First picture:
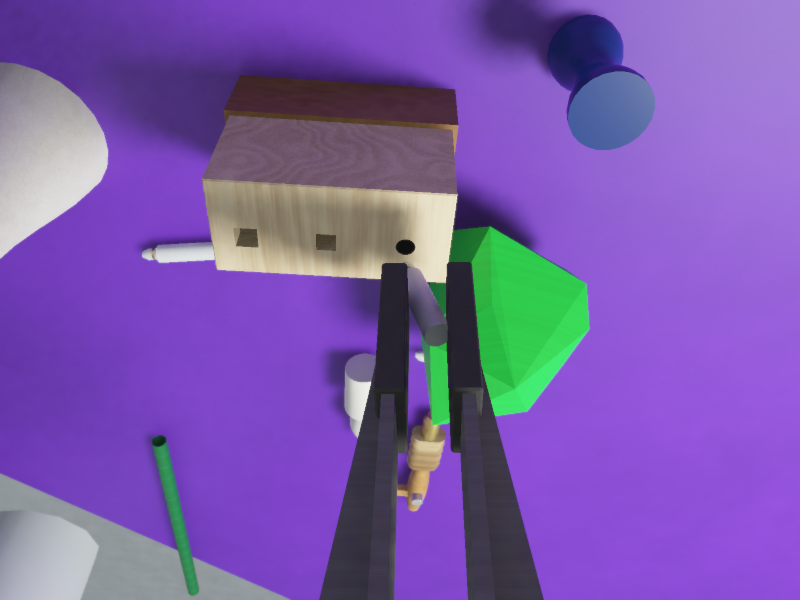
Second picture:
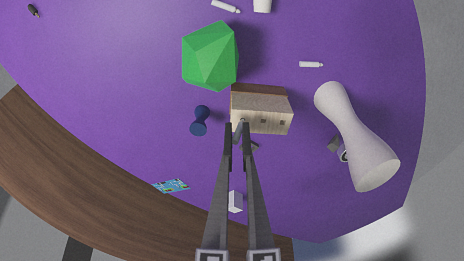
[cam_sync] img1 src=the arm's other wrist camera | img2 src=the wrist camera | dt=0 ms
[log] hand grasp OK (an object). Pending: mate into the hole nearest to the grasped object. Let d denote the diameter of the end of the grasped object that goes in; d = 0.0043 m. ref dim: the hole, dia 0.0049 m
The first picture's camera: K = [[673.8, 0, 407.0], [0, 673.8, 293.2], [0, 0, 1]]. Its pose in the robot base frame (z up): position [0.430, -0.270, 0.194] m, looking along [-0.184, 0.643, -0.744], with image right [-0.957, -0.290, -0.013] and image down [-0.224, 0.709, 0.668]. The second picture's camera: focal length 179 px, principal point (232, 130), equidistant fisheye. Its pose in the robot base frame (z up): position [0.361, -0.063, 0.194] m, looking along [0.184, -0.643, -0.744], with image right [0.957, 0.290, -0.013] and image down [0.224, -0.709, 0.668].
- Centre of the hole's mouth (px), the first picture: (405, 247)
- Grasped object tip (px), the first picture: (404, 264)
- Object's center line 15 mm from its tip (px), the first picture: (420, 298)
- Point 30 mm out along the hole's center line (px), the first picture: (403, 328)
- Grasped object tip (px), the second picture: (243, 119)
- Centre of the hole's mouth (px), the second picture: (242, 119)
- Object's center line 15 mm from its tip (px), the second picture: (239, 130)
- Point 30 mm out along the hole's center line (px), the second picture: (243, 141)
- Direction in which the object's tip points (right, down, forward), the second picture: [0.29, -0.71, 0.65]
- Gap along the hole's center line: 3.2 mm
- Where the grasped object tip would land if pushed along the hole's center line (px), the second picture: (243, 117)
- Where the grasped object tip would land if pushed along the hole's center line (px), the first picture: (404, 257)

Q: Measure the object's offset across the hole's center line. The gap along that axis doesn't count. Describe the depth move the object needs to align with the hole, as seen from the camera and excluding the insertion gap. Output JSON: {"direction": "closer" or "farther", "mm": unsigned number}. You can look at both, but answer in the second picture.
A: {"direction": "farther", "mm": 3.3}

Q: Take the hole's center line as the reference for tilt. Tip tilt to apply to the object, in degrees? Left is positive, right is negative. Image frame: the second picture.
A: +16°

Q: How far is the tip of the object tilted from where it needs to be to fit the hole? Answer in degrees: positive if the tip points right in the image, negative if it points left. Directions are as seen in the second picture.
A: +16°

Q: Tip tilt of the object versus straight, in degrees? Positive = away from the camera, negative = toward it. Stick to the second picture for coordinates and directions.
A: -4°
